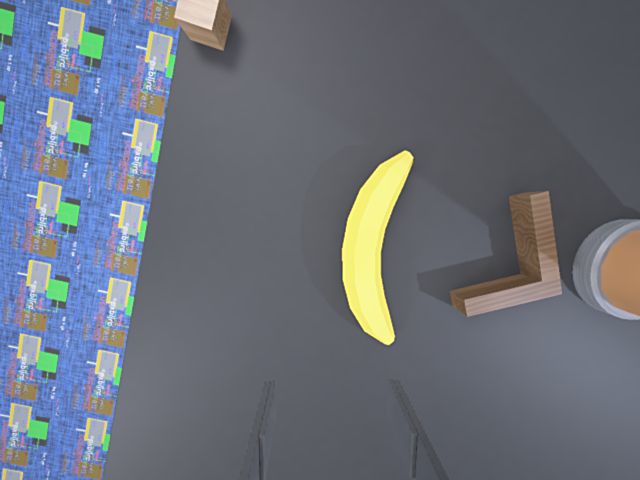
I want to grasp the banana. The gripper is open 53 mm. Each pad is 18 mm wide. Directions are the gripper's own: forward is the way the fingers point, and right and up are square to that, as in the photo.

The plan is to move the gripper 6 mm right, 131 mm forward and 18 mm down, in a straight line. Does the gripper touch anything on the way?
Yes

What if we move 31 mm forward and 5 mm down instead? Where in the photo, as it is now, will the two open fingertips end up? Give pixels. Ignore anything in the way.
(283, 368) and (372, 368)

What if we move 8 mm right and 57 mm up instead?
(292, 280) and (409, 280)

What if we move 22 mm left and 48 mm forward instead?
(250, 347) and (333, 346)

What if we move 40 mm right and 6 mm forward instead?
(357, 388) and (462, 387)
